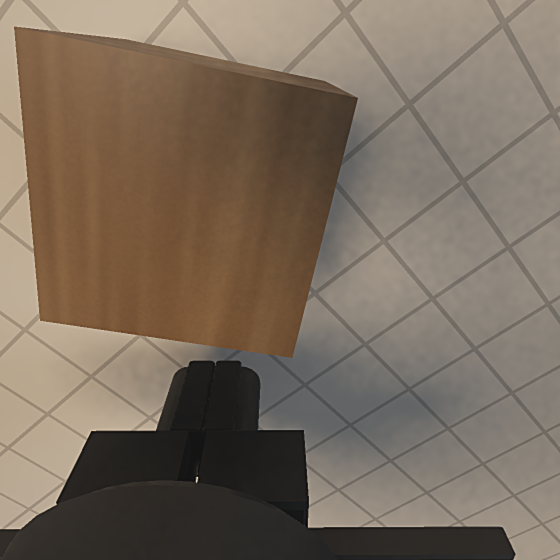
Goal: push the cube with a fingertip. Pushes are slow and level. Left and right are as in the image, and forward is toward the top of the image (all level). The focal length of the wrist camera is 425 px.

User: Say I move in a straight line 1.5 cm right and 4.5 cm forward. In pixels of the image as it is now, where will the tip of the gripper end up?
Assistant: (265, 239)

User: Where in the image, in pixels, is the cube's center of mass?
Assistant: (201, 184)

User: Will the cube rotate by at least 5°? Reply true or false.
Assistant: true

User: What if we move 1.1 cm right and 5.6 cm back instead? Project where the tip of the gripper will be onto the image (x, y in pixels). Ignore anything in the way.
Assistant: (257, 502)

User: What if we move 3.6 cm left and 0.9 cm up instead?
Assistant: (81, 405)
